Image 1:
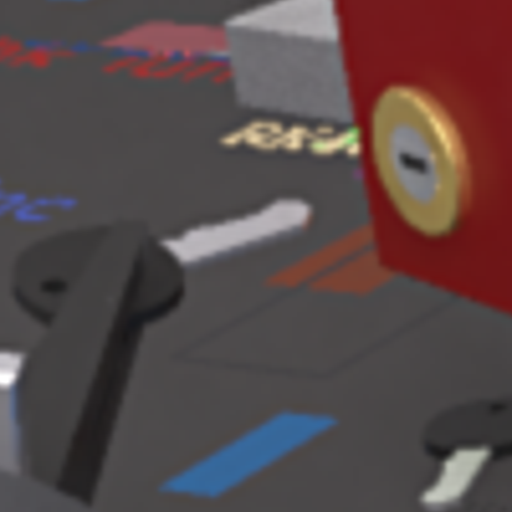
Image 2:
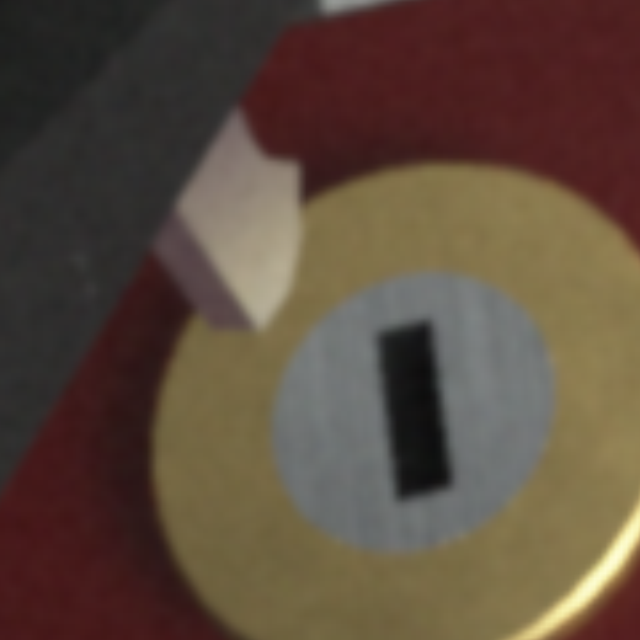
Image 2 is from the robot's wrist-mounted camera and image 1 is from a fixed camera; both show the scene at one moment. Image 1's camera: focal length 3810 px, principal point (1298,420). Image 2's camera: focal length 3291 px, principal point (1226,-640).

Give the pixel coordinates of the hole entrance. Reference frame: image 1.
(414,163)

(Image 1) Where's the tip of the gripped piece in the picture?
(306,211)

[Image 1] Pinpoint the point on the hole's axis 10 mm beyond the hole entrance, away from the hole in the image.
(365,179)

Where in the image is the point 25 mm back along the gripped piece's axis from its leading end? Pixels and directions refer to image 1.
(177,254)

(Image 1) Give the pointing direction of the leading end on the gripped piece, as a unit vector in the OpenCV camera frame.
[0.71, -0.32, 0.63]

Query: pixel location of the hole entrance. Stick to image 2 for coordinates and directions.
(414,409)

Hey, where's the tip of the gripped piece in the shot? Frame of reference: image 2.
(271,263)

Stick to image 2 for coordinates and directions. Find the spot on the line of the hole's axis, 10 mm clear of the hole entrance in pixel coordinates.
(374,342)

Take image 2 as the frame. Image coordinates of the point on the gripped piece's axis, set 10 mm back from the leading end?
(217,179)

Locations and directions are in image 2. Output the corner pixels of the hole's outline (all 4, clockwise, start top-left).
(375,332), (432,318), (454,487), (396,503)

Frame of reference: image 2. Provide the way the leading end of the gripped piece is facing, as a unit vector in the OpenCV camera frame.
[-0.01, 0.58, 0.81]

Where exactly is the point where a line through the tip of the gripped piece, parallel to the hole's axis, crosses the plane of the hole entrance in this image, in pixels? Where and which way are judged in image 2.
(372,421)

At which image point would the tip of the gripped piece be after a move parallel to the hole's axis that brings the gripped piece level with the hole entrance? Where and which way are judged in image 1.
(416,174)

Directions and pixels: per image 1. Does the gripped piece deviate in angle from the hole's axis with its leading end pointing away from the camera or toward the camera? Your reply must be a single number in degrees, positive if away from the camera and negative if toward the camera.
0

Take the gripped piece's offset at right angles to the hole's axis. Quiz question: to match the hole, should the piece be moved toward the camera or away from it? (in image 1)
Toward it

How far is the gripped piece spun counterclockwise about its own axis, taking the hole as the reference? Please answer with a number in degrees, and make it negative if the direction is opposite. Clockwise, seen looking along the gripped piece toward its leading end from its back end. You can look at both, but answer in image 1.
-18

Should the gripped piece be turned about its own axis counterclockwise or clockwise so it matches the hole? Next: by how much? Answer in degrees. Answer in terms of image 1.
18° counterclockwise
